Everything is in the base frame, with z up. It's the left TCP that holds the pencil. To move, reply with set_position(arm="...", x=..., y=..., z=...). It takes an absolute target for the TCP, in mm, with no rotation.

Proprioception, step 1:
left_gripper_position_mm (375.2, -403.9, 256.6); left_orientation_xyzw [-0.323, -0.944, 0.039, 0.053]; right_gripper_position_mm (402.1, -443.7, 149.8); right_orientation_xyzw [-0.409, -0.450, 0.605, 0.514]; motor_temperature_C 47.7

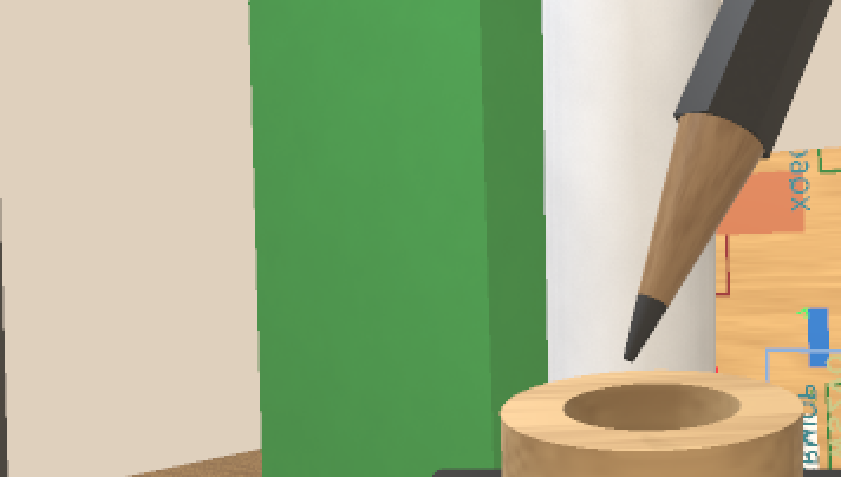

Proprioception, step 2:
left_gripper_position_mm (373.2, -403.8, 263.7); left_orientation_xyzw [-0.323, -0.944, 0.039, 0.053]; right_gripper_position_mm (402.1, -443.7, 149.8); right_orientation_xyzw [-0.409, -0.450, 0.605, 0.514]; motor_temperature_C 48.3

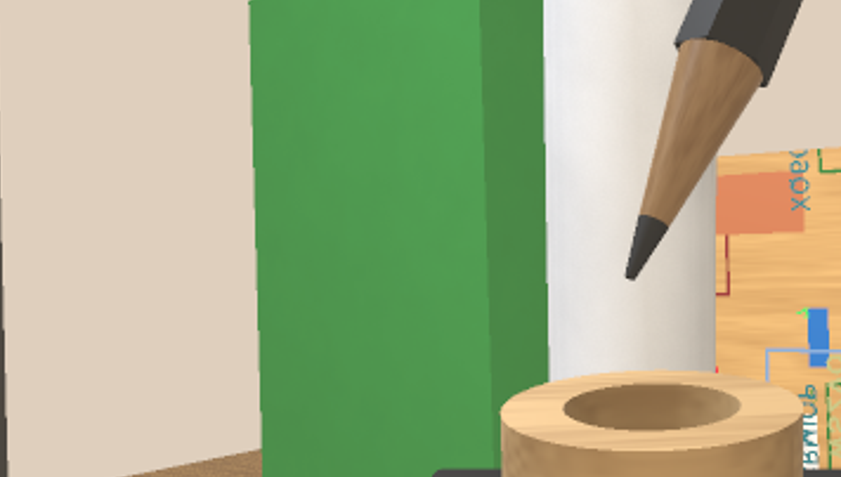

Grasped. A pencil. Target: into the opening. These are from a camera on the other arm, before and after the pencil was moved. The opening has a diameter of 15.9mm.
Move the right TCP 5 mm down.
set_position(arm="right", x=402.1, y=-443.7, z=144.8)
